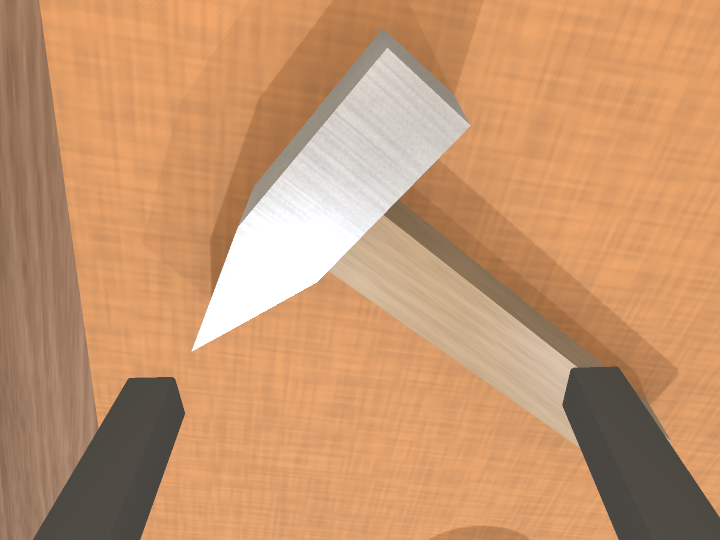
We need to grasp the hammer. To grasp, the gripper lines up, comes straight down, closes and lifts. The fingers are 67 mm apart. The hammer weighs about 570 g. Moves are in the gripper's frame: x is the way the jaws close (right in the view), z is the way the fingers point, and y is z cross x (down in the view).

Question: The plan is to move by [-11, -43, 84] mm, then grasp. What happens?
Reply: It slips out as the fingers close.

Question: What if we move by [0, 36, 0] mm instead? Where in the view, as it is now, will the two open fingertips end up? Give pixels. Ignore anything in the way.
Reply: [215, 519] and [536, 513]

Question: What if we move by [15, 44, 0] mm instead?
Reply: [289, 539] and [599, 533]

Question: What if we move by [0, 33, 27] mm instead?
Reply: [237, 410] and [508, 404]

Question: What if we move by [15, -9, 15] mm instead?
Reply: [269, 301] and [627, 292]
